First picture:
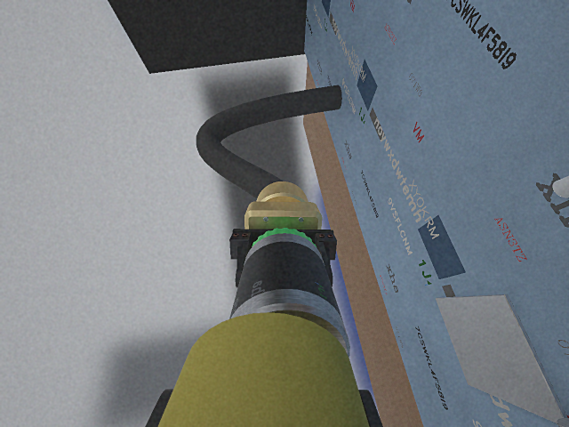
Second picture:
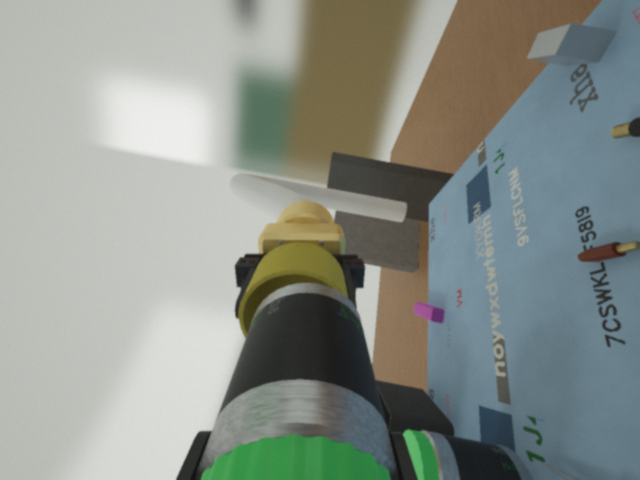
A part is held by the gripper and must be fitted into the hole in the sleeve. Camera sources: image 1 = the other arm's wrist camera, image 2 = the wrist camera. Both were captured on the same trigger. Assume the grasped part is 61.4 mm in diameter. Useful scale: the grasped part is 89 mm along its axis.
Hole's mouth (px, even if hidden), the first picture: (268, 377)
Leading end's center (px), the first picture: (286, 358)
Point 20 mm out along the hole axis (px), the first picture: (270, 338)
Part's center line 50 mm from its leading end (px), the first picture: (284, 290)
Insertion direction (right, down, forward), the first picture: [0.01, 0.33, -0.94]
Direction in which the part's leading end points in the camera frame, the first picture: [0.02, 0.34, -0.94]
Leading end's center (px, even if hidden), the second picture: (307, 328)
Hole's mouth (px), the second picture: (295, 320)
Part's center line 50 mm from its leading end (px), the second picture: (302, 413)
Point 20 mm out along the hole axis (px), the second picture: (292, 344)
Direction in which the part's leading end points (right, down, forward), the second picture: [-0.01, -0.35, 0.94]
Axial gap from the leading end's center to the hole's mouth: 1.16 cm
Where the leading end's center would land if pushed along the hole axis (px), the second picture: (308, 316)
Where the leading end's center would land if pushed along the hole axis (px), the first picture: (286, 383)
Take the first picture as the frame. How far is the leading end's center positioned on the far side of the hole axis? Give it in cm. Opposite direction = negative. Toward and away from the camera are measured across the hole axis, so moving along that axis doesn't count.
0.34
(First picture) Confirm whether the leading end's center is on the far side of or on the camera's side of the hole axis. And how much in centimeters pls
Far side, 0.34 cm
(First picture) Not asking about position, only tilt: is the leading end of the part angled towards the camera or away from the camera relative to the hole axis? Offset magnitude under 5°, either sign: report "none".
none
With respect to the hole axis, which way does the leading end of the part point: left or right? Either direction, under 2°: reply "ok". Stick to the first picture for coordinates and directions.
ok
